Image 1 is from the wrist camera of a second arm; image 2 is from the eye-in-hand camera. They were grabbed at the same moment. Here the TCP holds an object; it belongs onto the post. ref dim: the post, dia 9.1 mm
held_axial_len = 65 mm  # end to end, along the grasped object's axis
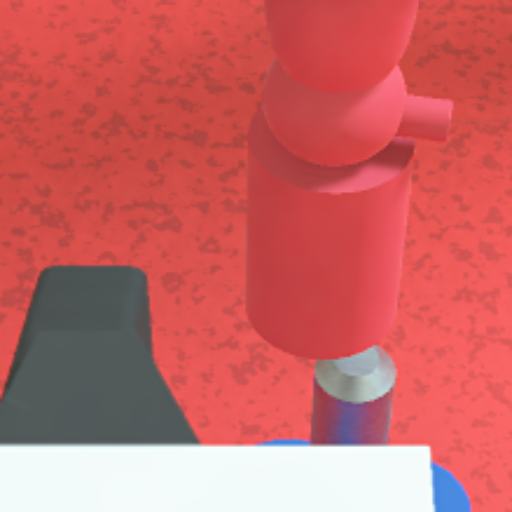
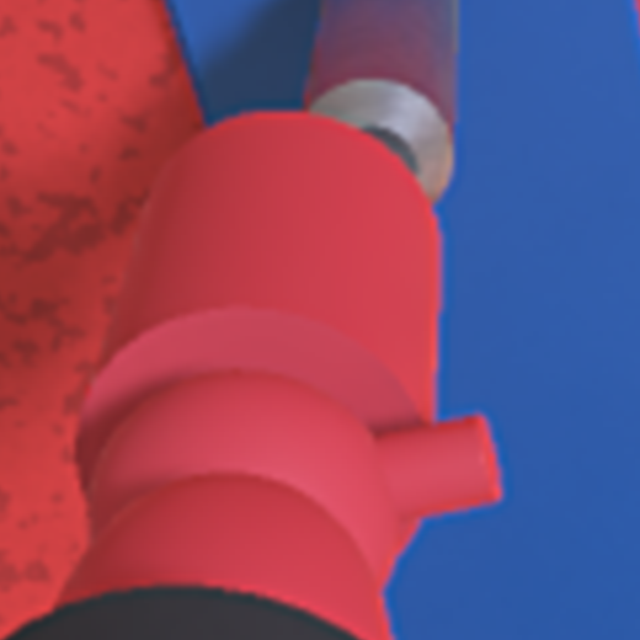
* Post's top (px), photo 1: (356, 358)
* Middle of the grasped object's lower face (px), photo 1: (320, 304)
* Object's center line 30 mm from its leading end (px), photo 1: (335, 84)
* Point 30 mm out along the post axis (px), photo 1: (374, 154)
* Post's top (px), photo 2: (373, 168)
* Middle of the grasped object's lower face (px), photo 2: (292, 249)
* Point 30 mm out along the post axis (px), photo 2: (345, 421)
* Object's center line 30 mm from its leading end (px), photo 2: (242, 538)
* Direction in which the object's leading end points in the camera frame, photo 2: [-0.07, -0.55, 0.83]
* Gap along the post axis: 8.3 mm
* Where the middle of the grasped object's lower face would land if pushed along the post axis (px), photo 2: (302, 188)
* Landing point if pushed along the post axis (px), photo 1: (317, 355)
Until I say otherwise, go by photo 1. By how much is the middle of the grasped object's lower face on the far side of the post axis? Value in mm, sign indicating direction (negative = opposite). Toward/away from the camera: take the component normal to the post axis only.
0.0
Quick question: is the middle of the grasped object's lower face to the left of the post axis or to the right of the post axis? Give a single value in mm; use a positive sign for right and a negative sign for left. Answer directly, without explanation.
-4.3
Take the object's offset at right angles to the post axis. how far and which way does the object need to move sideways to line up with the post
4.3 mm right
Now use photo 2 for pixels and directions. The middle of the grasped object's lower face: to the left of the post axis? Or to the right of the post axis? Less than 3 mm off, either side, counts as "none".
Left
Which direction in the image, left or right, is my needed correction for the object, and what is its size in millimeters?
Right, 3.8 mm
